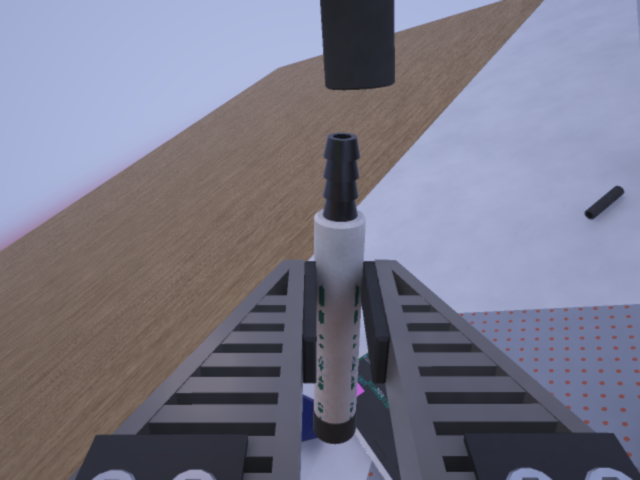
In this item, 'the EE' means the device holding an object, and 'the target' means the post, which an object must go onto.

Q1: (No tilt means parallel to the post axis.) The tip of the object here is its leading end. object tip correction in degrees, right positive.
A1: -5
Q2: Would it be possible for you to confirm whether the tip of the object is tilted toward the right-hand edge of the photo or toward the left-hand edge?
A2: It is tilted toward the right-hand edge.
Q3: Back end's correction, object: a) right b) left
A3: a
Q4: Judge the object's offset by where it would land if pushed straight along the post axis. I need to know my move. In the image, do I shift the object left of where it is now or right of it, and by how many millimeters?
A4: Left of it, 2.6 mm
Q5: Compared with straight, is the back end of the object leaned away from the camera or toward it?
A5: Away from the camera
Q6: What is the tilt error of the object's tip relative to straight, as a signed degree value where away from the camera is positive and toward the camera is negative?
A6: -3°
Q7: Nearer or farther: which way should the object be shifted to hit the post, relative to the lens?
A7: Farther
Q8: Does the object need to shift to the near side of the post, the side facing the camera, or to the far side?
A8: far
